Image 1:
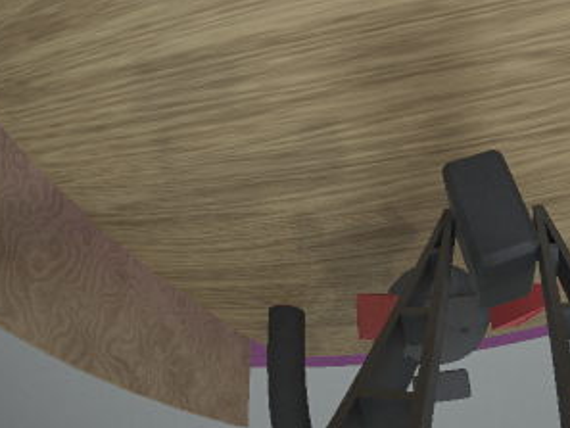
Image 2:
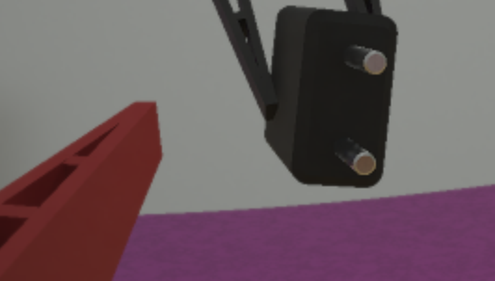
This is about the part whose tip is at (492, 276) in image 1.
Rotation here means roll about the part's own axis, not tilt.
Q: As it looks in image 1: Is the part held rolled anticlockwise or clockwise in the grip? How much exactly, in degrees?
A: 17° anticlockwise

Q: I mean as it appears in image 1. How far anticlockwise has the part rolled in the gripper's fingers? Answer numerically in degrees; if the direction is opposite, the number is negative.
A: 17

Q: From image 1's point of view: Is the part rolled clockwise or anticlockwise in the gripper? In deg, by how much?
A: 17° anticlockwise
